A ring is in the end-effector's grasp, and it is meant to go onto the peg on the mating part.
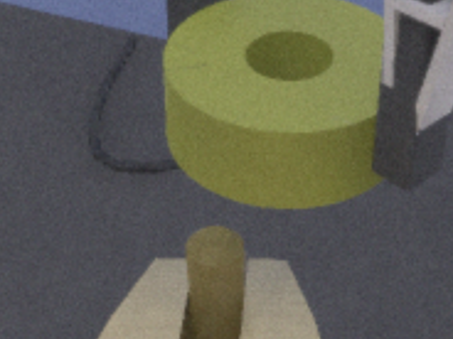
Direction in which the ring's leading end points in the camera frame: [-0.04, 0.84, 0.53]
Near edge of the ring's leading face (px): (293, 210)
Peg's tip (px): (214, 237)
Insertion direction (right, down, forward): [-0.01, 0.86, 0.51]
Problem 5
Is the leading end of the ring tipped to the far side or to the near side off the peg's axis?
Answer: Far side
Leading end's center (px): (286, 129)
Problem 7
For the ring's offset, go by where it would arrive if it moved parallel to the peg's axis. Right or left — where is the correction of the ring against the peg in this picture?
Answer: Left
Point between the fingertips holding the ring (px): (294, 107)
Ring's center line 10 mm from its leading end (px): (288, 73)
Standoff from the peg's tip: 0.0241 m
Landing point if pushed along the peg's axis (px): (287, 251)
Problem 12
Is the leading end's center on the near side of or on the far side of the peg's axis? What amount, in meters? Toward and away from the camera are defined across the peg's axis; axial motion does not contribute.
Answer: 0.0039 m to the near side
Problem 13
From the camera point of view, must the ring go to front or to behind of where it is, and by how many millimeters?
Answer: To behind, 3.9 mm
